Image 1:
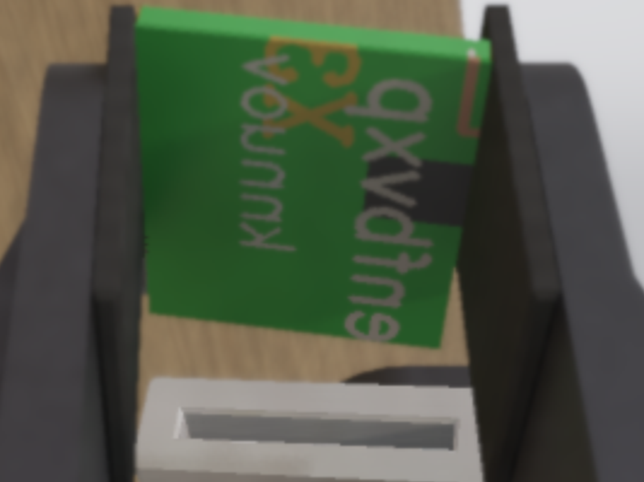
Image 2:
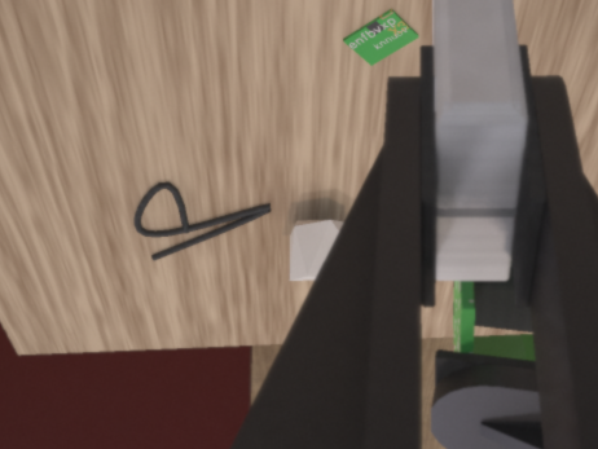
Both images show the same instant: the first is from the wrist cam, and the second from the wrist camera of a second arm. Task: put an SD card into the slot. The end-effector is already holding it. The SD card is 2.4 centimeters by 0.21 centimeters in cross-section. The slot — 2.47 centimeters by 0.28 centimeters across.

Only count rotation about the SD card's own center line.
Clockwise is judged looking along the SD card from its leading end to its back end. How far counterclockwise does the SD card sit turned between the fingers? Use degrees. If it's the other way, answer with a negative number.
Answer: 9
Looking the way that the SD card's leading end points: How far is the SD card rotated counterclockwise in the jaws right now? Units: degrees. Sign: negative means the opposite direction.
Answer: -9
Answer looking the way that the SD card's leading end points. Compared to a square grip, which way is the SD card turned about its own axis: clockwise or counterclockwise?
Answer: Clockwise
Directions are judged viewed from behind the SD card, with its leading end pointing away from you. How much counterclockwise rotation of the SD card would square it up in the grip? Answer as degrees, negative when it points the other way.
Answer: 9
